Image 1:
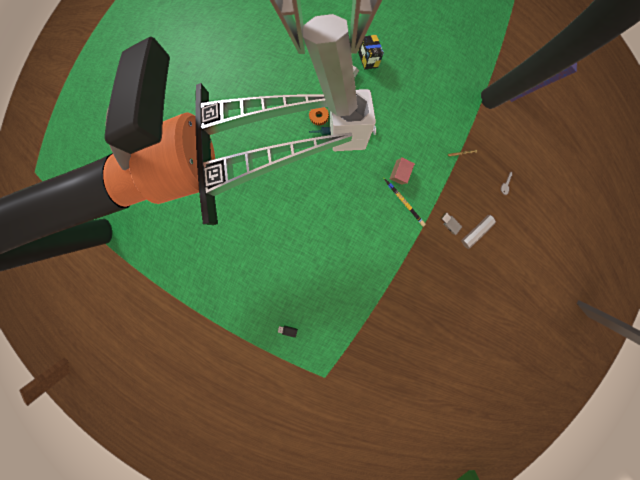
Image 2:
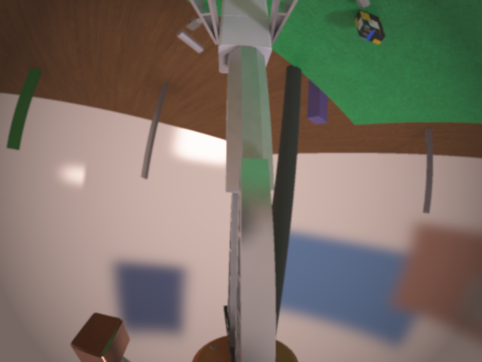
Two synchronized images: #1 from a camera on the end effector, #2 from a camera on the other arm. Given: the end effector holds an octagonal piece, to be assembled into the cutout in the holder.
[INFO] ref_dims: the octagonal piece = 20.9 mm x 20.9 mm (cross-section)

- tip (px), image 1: (342, 103)
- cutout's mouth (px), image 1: (352, 106)
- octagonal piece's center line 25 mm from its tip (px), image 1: (338, 85)
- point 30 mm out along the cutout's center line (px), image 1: (356, 84)
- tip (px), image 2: (245, 59)
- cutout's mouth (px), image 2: (243, 61)
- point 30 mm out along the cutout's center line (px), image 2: (243, 101)
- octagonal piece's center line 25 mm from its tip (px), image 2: (246, 90)
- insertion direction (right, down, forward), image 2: [0.00, -1.00, 0.02]
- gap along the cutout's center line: 4 mm
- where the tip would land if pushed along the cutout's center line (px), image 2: (245, 54)
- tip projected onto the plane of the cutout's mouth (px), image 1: (342, 106)
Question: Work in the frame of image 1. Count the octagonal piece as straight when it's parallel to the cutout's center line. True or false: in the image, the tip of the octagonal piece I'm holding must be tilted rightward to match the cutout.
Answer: False
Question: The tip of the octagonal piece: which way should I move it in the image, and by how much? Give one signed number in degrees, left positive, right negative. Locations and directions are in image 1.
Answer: 8°
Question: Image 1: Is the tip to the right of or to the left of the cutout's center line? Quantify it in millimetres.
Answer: 7 mm left
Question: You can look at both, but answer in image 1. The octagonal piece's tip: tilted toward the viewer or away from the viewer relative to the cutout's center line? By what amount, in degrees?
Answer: 2° away
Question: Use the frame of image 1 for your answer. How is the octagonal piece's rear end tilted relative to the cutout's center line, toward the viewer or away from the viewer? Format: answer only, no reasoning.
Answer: toward
